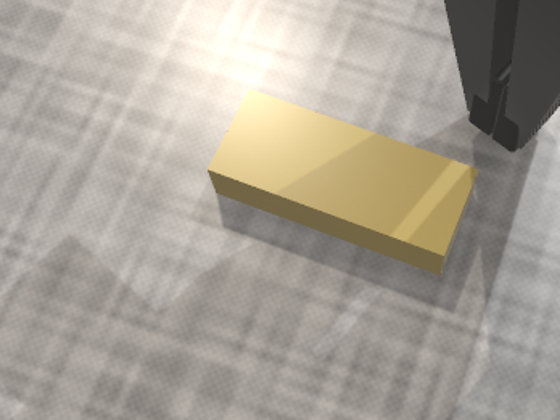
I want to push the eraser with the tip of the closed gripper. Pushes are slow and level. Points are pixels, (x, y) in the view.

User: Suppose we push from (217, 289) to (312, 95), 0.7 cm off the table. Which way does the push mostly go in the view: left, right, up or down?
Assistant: up

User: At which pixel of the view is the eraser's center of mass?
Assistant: (343, 181)

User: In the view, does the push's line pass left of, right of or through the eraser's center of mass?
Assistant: Left of it

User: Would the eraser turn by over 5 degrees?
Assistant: Yes
